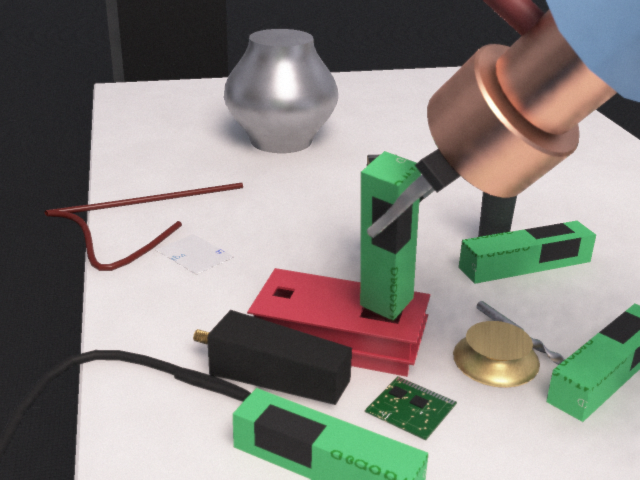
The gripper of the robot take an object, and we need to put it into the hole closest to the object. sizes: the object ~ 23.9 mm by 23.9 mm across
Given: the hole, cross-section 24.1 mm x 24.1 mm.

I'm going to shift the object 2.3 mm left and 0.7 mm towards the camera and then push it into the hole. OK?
Not yet. Swing the object's back end 11° away from the camera, pivoting on its tip. Roll it 20° counterclockwise, as seen from its back end. Then make that move, and guide it straight in.

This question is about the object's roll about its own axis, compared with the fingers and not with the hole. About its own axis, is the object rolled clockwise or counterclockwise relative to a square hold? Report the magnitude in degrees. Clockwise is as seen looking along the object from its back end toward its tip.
0°

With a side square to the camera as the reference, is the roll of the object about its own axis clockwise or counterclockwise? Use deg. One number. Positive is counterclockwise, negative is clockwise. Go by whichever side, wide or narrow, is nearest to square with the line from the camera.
-31
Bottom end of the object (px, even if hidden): (386, 302)
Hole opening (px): (382, 309)
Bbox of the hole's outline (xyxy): [359, 296, 405, 323]
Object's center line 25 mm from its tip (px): (387, 272)
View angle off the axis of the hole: 56°
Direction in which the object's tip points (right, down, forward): [0.03, 0.77, 0.64]
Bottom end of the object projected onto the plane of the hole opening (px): (386, 309)
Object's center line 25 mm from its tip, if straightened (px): (389, 267)
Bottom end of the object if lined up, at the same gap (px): (383, 302)
